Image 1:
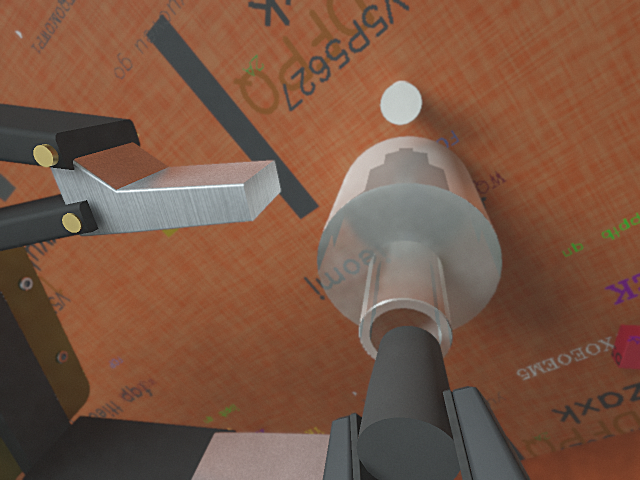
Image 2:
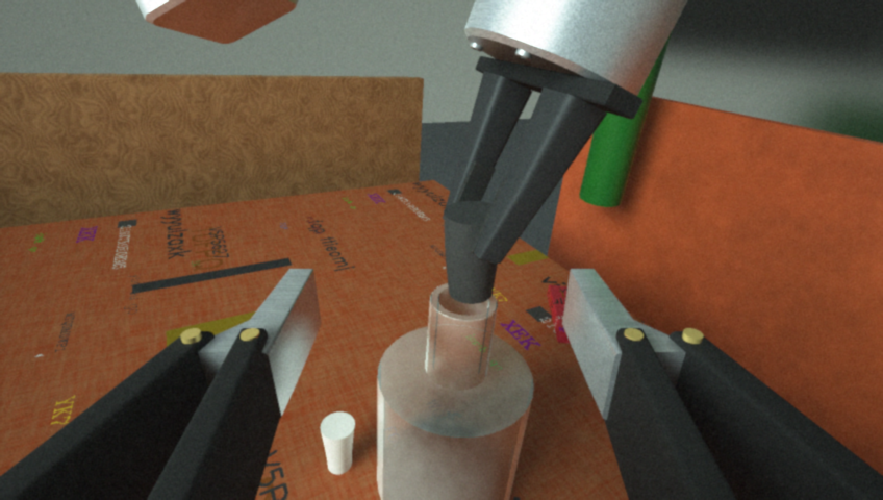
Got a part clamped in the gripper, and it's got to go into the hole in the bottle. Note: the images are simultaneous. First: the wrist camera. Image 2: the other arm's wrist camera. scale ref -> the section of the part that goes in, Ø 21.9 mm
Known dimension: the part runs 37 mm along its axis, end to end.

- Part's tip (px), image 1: (409, 351)
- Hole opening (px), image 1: (404, 336)
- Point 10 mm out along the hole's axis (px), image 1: (404, 359)
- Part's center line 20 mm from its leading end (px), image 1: (408, 400)
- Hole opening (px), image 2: (463, 299)
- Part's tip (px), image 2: (470, 291)
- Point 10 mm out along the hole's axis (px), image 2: (466, 279)
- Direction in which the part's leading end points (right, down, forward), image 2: [0.00, 0.88, 0.47]
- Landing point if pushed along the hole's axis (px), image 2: (469, 298)
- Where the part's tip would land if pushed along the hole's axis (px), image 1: (409, 342)

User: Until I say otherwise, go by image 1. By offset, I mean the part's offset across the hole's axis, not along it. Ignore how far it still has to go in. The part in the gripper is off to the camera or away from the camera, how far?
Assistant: Away from the camera, 2.4 mm.

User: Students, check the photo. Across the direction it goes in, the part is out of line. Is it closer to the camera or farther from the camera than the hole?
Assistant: Farther

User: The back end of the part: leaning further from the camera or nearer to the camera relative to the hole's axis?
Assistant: Nearer

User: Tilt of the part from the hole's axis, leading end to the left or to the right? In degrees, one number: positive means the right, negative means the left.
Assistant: 1

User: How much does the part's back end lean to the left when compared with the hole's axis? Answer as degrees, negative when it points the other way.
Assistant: 1

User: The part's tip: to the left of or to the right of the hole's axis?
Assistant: Right

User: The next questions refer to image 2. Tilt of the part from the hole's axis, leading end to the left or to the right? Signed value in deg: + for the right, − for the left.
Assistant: 4

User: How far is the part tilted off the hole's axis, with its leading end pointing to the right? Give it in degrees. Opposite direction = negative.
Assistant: 4
